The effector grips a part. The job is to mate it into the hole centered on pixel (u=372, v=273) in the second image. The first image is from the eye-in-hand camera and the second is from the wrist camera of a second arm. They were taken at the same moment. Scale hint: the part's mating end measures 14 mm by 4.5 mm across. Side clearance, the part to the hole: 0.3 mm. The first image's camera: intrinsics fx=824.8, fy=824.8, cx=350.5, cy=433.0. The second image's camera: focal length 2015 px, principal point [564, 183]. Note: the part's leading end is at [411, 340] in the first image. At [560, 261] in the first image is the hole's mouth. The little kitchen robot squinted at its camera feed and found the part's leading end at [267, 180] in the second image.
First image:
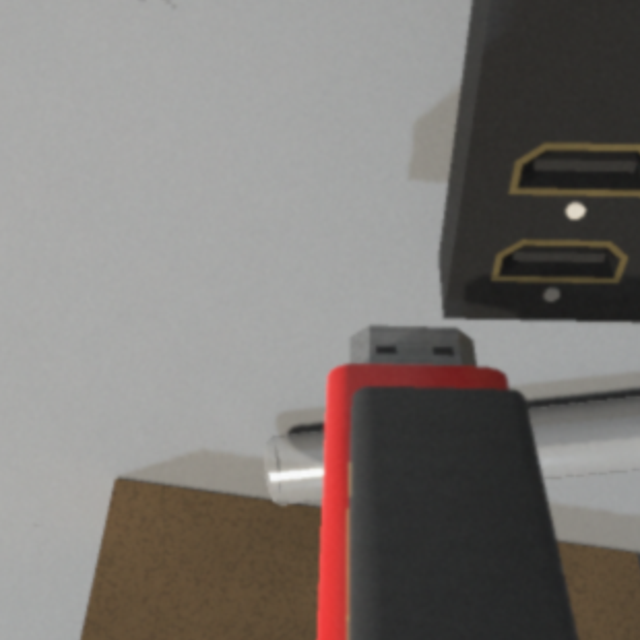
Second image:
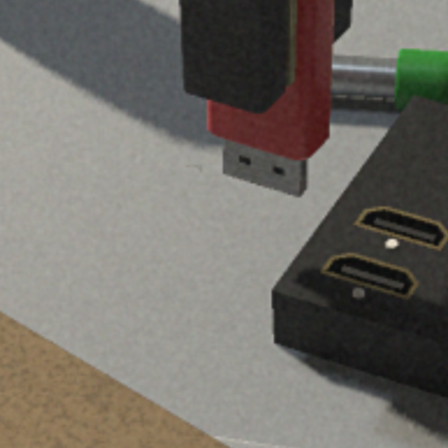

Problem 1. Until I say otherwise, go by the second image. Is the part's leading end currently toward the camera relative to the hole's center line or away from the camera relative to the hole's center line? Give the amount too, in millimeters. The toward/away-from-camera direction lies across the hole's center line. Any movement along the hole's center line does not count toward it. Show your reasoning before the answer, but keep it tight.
The second image: tip at [267, 180], hole at [372, 273]
The first image: tip at [411, 340], hole at [560, 261]
Let g be the gap along the axis, d the offset away from the second image's camera, and s the offset to the right in the second image
s ≈ -16.9 mm
In the second image it looks 15.6 mm out along the axis: 0.74 g + 0.68 d + 0.02 s = 15.6
In the first image it looks 4.5 mm out along the axis: 0.69 g - 0.72 d - 0.07 s = 4.5
Solving: g = 13.7 mm, d = 8.5 mm
Answer: away, 8.5 mm
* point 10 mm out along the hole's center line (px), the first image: [572, 319]
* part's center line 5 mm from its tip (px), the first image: [413, 370]
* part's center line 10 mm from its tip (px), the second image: [268, 129]
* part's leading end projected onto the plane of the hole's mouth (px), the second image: [270, 242]
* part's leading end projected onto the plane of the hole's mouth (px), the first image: [407, 258]
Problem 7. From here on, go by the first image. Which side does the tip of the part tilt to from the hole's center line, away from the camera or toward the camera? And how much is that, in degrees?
away, 6°
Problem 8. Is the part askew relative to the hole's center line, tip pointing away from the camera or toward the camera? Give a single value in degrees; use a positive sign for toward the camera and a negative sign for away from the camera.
-6
